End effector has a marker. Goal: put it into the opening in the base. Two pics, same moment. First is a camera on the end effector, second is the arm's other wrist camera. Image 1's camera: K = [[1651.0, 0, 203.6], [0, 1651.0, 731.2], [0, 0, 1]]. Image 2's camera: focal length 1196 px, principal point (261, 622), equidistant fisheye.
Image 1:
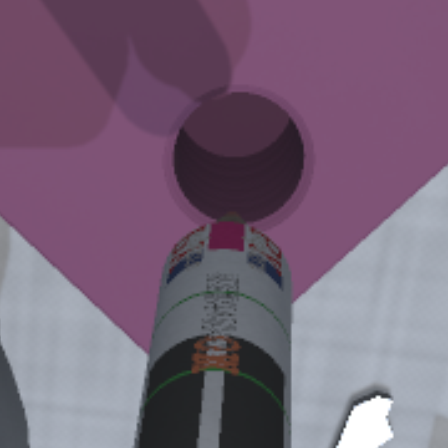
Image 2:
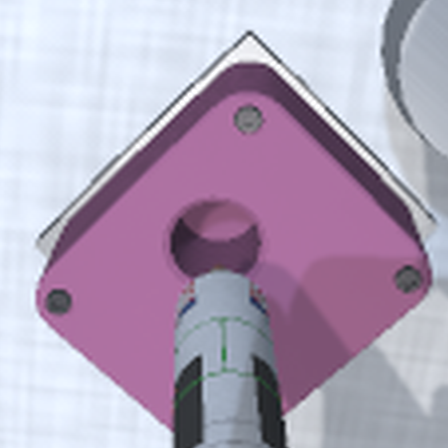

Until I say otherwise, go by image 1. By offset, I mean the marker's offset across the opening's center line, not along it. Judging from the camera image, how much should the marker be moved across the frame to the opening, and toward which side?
1.2 mm toward the right
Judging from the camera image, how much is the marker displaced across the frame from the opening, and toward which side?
1.2 mm toward the left
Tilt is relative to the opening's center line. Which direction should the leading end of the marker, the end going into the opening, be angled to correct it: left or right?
left
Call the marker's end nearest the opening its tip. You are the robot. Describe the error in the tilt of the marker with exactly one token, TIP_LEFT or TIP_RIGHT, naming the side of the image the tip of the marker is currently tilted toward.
TIP_RIGHT
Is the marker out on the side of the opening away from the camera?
Yes
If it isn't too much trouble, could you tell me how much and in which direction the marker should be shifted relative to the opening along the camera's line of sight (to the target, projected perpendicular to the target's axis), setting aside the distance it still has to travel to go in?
1.3 mm toward the camera
